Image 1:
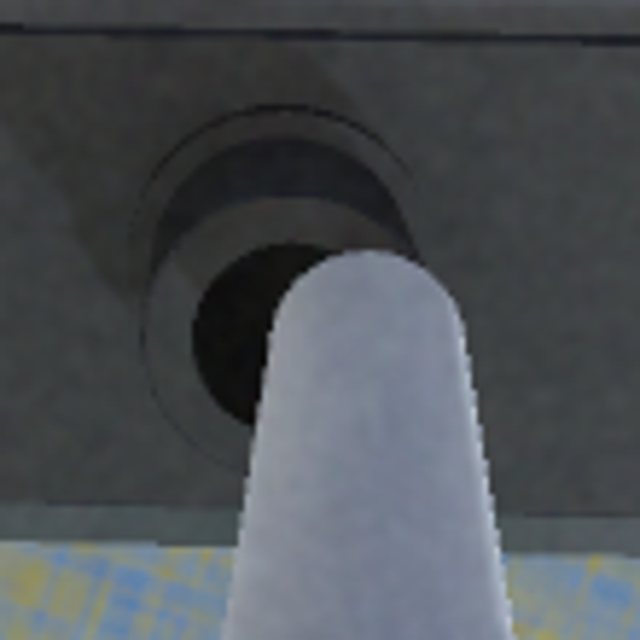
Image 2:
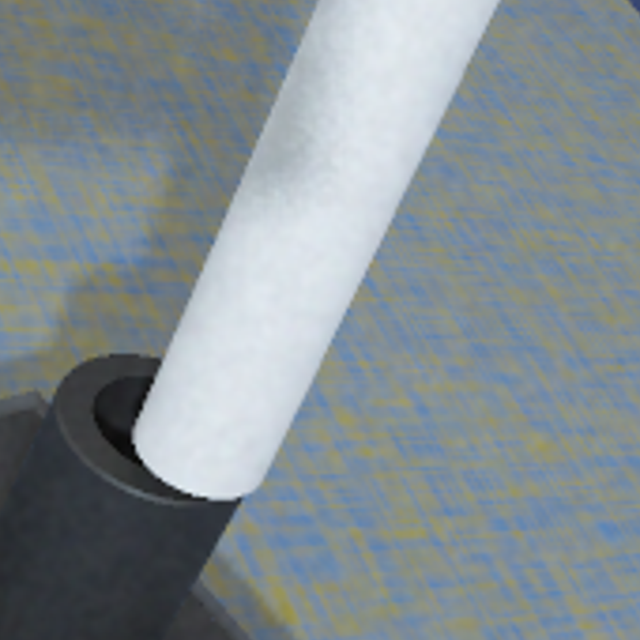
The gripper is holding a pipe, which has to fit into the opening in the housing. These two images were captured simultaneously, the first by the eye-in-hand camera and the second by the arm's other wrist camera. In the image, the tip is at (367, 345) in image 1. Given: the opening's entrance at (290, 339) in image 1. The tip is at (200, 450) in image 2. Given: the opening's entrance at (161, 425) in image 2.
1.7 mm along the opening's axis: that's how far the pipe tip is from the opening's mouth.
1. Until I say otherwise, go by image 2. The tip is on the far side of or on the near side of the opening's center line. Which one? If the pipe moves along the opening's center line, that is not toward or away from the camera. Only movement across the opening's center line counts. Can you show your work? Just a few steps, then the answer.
Image 2: tip at (200, 450), opening at (161, 425)
Image 1: tip at (367, 345), opening at (290, 339)
Let g be the gap along the axis, d the offset away from image 2's camera, and s the offset to the right in image 2
s ≈ 4.7 mm
In image 2 it looks -0.6 mm out along the axis: 0.77 g + 0.64 d - 0.01 s = -0.6
In image 1 it looks 1.1 mm out along the axis: 0.22 g - 0.89 d - 0.4 s = 1.1
Solving: g = 1.7 mm, d = -2.9 mm
Answer: near side
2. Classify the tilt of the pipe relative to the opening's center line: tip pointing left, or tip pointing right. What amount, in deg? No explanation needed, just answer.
right, 3°
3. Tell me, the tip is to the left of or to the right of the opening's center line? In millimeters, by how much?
right, 4.7 mm
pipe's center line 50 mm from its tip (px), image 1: (367, 548)
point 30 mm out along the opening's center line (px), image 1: (302, 444)
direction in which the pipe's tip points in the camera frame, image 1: [0.09, -0.26, 0.96]
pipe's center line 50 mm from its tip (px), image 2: (392, 37)
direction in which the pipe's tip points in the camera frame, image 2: [-0.45, 0.75, 0.49]
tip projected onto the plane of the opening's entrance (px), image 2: (194, 461)
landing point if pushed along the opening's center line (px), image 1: (365, 340)
